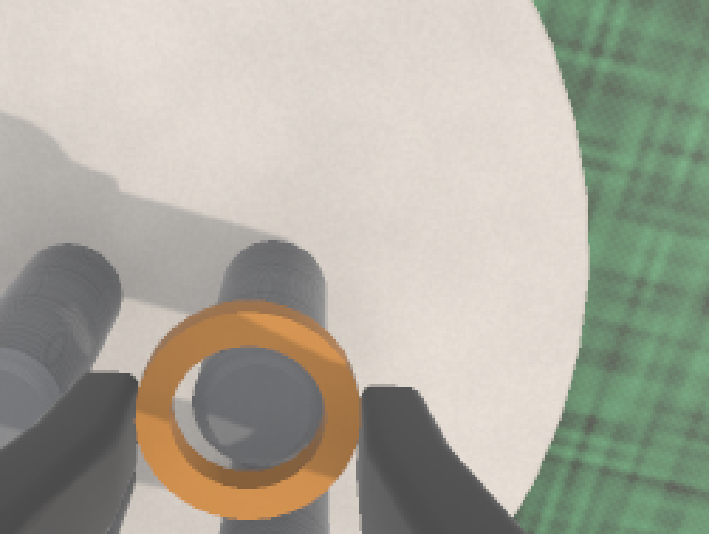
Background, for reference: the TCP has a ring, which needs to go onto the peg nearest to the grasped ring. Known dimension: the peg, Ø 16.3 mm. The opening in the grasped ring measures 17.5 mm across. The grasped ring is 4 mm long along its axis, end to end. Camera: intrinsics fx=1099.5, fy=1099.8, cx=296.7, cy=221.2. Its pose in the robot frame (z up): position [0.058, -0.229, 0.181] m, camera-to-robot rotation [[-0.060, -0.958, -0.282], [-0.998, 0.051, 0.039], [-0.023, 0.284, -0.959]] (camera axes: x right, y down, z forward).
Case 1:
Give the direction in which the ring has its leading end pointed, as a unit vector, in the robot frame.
[-0.02, 0.05, -1.00]
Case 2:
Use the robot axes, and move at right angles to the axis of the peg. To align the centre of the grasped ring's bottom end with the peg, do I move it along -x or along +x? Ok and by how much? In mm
-x, 2.4 mm
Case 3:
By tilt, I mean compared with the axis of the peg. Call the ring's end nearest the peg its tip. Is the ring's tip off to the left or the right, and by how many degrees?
The left, 3°
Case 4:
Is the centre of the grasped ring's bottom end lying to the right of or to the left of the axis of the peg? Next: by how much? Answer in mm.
left, 1.3 mm
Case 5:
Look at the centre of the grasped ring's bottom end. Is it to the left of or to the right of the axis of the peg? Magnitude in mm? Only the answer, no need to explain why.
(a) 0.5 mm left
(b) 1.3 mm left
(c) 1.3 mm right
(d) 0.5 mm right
b
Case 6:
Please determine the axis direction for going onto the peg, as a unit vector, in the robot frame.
[0.00, 0.00, -1.00]
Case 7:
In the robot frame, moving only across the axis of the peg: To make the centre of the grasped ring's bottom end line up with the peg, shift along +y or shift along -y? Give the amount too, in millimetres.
-y, 0.9 mm
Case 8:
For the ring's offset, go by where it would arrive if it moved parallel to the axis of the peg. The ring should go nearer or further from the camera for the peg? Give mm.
Further, 2.2 mm.
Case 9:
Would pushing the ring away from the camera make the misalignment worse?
No
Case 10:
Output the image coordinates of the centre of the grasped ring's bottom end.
(248, 403)
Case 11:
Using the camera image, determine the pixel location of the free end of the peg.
(258, 412)
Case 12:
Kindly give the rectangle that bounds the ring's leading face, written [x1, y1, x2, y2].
[139, 300, 357, 500]
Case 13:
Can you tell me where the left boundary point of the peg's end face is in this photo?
(207, 405)
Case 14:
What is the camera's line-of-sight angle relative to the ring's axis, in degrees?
25°
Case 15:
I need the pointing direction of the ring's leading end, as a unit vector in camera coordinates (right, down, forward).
[-0.02, -0.27, 0.96]
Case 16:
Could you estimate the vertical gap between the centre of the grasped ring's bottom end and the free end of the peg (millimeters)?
2.2 mm
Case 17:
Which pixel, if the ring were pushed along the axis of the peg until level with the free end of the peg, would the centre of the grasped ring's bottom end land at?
(250, 394)
